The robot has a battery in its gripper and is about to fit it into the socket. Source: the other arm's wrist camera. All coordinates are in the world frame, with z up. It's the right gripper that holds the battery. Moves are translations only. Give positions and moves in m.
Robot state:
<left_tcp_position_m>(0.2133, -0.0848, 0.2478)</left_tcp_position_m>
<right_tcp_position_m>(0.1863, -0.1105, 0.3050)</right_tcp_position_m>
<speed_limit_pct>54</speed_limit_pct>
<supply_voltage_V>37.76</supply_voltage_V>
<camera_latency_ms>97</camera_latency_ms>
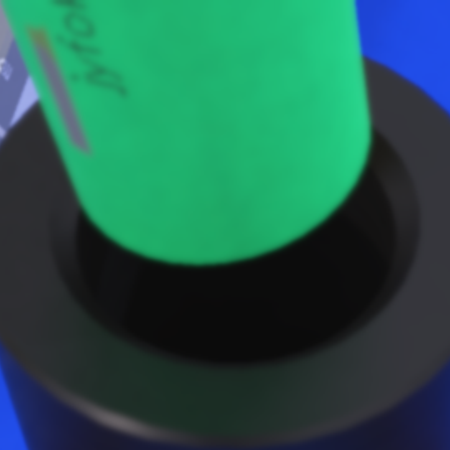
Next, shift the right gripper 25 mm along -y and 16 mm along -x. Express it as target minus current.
(-0.0160, -0.0250, 0.0000)

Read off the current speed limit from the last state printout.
54%
